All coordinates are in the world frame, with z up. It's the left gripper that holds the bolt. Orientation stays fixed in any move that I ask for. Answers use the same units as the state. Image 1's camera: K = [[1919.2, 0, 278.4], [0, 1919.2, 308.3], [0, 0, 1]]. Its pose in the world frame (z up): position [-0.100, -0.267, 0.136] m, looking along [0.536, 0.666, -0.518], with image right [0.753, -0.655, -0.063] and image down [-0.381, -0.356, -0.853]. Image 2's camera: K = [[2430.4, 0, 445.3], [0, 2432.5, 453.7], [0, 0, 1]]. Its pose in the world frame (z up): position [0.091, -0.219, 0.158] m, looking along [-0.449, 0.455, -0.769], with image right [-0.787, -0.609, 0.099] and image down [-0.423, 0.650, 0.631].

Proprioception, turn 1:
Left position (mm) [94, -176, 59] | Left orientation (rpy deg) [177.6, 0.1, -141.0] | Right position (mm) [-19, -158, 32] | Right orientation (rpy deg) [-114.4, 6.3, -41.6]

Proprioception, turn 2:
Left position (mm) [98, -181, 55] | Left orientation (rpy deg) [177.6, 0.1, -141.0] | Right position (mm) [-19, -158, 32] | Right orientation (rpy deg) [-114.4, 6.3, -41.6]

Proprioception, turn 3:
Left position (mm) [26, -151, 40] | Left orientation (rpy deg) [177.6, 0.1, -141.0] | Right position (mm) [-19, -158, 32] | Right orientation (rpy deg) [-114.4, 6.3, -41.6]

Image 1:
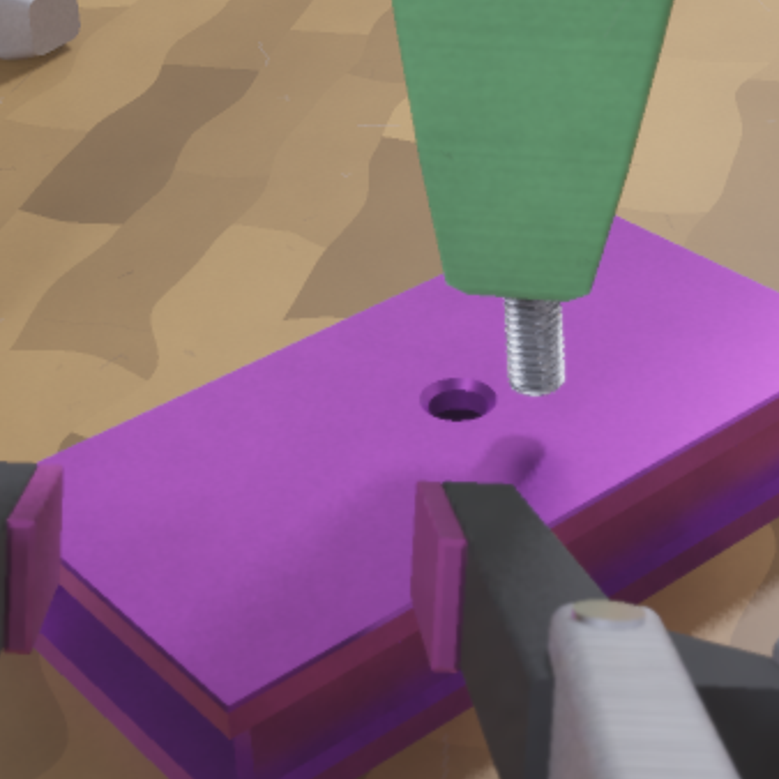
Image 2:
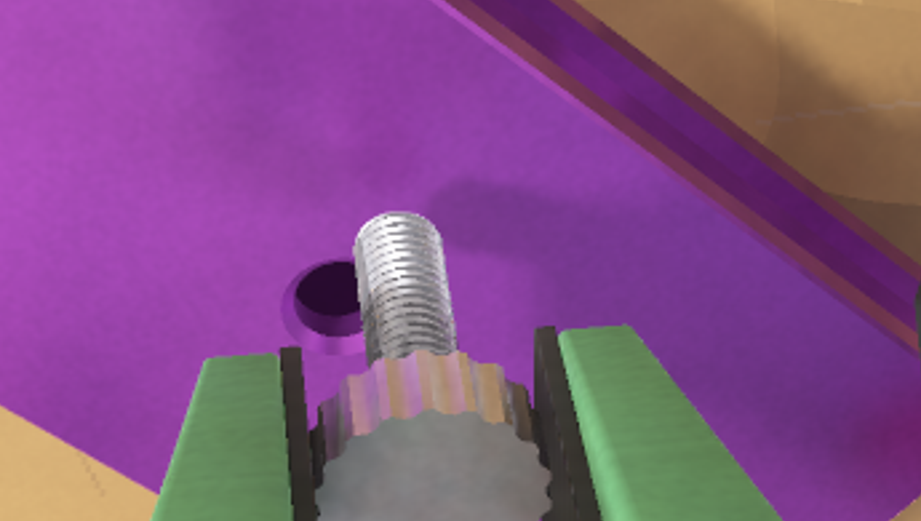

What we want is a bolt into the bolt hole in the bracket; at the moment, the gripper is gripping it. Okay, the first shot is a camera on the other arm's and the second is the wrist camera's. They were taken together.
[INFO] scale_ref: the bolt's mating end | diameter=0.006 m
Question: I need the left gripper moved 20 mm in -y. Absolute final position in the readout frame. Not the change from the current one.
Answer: [26, -171, 40]
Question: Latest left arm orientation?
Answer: [177.6, 0.1, -141.0]
